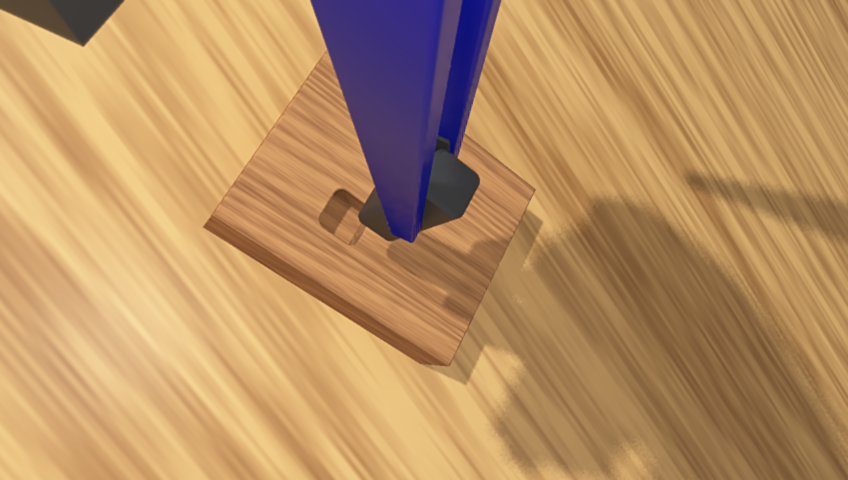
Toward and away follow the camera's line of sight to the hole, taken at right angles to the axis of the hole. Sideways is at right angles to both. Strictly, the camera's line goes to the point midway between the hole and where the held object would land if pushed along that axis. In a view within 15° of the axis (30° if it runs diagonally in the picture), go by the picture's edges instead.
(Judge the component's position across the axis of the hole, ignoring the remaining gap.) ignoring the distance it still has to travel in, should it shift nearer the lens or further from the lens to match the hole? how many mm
nearer the lens, 2.8 mm

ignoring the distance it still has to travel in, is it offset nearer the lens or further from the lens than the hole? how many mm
further from the lens, 2.8 mm

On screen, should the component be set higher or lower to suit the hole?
higher

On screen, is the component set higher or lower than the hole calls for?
lower
